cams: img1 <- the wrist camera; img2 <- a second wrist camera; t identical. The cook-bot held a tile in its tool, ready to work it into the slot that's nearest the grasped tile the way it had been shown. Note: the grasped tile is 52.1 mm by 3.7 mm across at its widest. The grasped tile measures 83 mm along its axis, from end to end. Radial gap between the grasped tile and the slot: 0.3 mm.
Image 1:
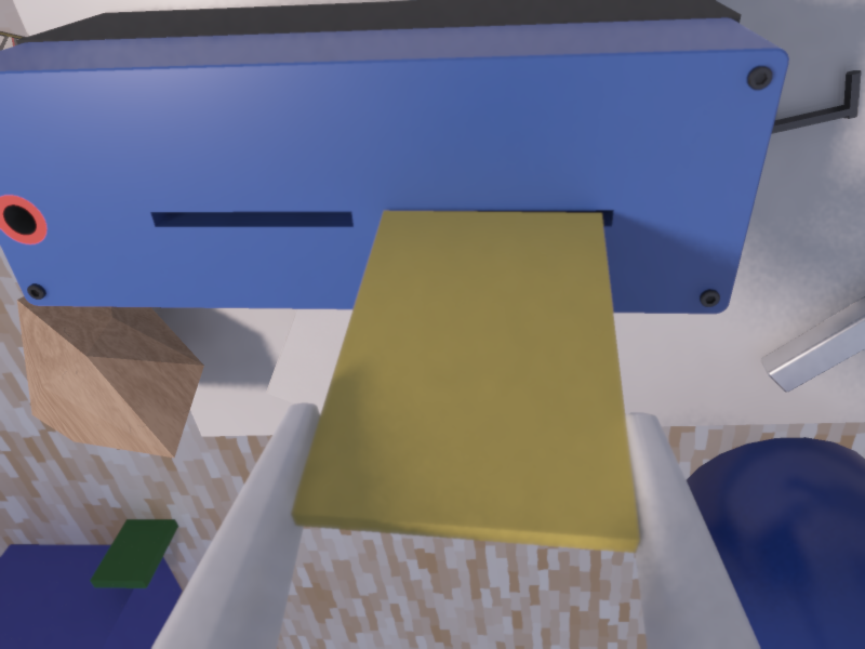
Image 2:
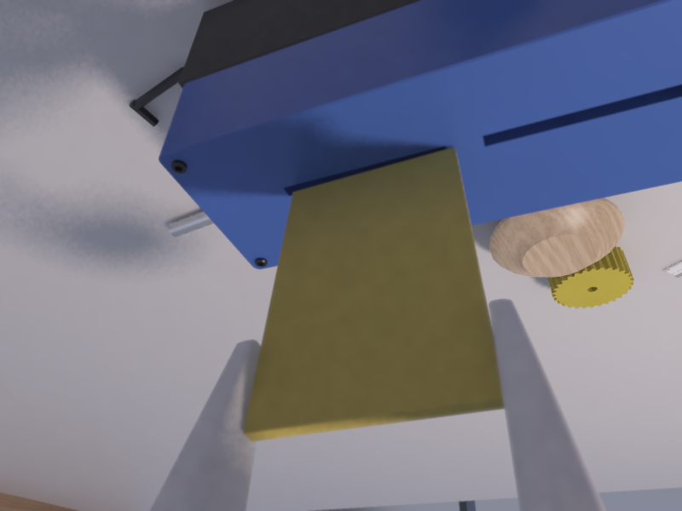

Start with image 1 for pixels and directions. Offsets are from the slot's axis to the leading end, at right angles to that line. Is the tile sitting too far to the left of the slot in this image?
Yes
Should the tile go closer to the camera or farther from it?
Farther
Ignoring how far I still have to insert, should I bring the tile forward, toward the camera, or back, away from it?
I should bring it back.
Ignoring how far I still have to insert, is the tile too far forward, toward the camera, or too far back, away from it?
It's too far forward.
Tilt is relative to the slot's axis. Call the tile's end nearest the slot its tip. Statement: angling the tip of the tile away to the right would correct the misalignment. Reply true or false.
false
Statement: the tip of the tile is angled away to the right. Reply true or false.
true
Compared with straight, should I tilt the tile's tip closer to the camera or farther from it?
Farther from the camera.
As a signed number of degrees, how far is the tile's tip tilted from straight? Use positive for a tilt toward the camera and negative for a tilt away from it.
+10°
